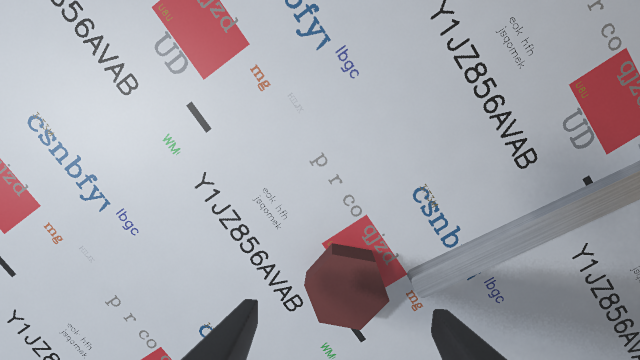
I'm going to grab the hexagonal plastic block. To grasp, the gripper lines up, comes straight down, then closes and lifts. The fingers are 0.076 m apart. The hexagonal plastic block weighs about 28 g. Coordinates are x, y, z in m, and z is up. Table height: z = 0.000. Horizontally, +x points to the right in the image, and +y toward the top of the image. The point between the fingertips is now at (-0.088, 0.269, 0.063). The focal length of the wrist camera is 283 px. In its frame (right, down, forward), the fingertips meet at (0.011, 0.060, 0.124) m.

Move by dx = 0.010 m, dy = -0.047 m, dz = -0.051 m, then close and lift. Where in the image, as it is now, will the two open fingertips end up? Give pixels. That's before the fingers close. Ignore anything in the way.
(295, 328) and (413, 335)

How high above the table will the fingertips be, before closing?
0.012 m

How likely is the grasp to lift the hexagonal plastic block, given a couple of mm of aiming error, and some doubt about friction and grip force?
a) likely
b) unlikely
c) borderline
b

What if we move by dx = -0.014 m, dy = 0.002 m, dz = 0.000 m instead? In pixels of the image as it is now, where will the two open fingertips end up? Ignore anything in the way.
(226, 306) and (399, 316)

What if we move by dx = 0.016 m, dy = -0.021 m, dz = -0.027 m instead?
(300, 317) and (441, 324)

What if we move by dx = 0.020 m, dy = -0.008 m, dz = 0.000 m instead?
(302, 329) and (476, 338)

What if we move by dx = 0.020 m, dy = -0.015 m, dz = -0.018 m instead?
(307, 316) and (457, 324)

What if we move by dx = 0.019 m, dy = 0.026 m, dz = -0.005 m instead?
(300, 252) and (475, 260)

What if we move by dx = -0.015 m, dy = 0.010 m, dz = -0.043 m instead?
(250, 249) and (379, 256)
